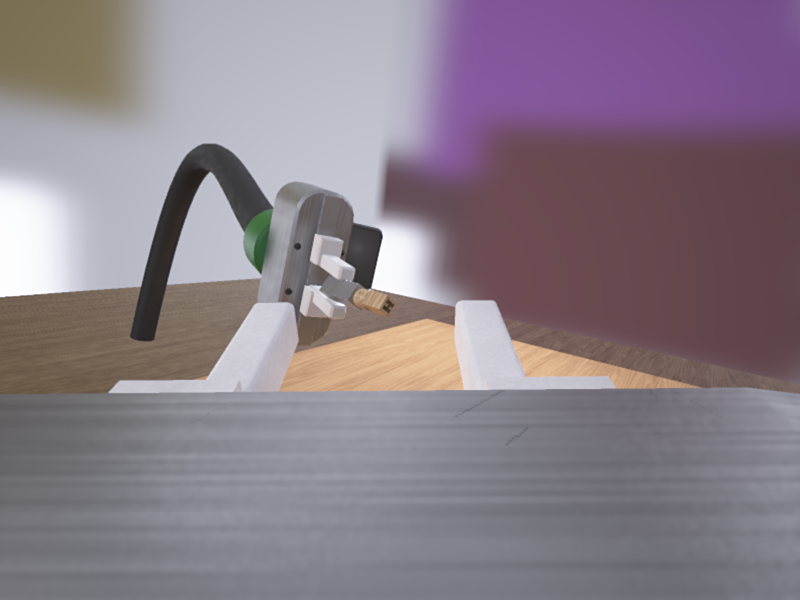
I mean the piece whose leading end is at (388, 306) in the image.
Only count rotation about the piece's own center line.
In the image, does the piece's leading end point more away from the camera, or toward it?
toward
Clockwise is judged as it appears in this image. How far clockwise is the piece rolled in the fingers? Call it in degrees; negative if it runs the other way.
31
